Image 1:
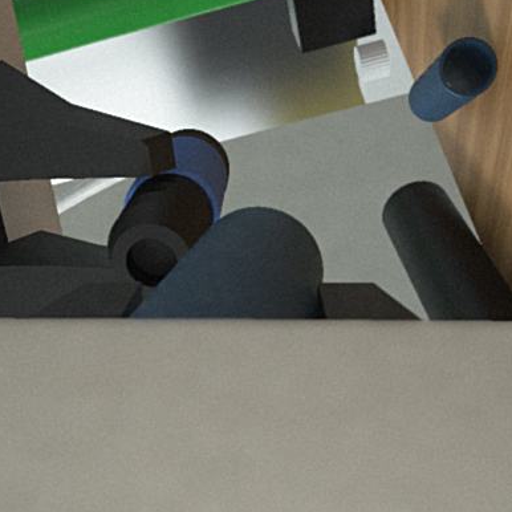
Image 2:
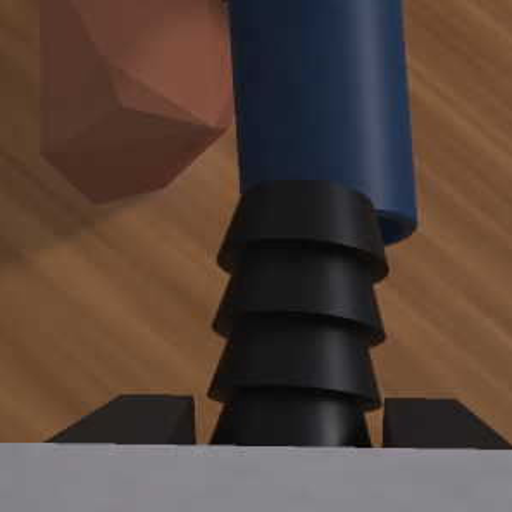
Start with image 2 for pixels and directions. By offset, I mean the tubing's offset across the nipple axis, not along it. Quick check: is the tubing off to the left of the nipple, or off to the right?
It's off to the right.
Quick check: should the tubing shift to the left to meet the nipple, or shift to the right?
It should shift to the left.
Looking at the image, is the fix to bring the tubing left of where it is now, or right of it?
The fix is to bring it left.
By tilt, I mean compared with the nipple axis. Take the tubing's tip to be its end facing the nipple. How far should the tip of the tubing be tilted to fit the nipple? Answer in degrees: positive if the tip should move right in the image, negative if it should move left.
-7.3°
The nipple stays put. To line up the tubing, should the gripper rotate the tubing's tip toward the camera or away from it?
Rotate the tip 4.6° toward the camera.
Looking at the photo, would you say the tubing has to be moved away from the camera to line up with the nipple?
No
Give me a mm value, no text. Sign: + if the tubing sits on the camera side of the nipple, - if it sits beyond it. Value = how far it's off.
-15.1
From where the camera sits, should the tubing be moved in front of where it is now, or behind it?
in front
